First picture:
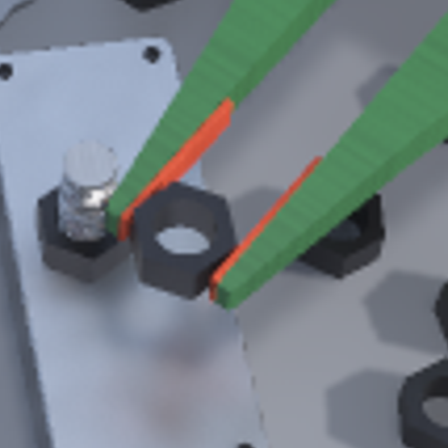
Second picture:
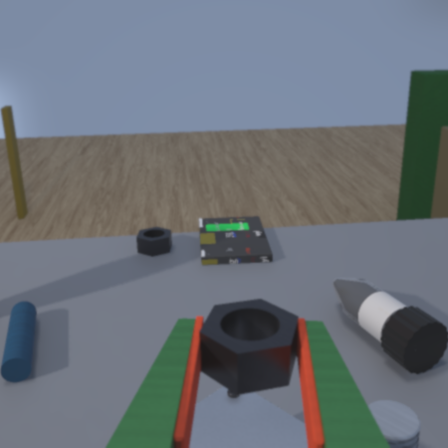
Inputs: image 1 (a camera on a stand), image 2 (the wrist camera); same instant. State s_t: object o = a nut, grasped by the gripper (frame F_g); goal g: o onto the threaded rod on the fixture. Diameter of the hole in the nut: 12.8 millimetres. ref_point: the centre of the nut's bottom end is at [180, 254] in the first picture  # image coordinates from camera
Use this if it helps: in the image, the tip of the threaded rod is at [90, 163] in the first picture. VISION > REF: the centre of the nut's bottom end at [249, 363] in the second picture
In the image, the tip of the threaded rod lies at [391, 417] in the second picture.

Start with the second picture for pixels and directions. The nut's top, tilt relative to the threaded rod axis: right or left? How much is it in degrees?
1° right

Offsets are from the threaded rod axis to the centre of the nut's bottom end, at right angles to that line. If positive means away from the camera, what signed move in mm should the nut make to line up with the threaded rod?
-4.9 mm
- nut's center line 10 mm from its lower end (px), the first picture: [184, 227]
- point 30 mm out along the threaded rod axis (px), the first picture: [99, 80]
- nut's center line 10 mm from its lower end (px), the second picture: [250, 324]
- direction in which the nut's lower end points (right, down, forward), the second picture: [0.00, 0.94, 0.35]
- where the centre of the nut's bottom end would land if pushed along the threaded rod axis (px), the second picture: [249, 387]
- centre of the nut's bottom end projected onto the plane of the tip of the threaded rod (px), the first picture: [178, 269]
